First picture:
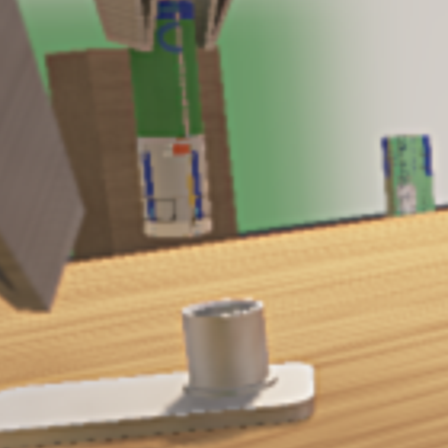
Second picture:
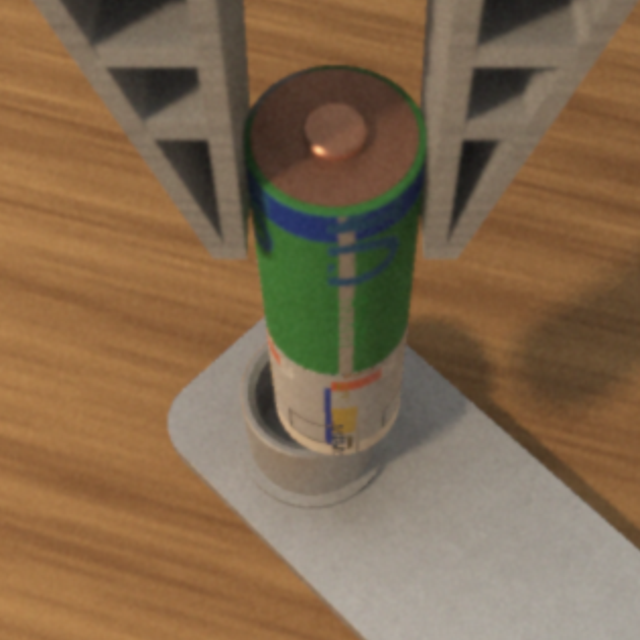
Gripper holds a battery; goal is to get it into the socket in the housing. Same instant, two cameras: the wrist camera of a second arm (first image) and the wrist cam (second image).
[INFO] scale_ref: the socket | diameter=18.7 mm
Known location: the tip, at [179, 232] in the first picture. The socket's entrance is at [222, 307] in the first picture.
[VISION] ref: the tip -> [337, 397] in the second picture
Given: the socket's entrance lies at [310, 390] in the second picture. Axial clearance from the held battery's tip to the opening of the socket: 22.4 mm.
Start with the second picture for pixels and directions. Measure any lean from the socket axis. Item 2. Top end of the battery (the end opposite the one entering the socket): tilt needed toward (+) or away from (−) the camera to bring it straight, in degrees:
2°
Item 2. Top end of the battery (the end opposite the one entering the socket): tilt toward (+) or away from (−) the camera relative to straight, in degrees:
-2°
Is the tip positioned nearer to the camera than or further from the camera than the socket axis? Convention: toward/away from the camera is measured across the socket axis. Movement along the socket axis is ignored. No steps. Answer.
Nearer
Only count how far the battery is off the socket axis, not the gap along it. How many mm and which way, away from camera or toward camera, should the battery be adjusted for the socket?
10.1 mm away from the camera.
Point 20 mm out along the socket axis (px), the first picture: [215, 240]
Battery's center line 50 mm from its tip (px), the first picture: [163, 55]
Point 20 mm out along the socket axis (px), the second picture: [307, 342]
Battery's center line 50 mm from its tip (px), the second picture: [335, 216]
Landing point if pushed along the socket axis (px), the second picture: [337, 446]
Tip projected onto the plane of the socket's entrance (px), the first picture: [187, 307]
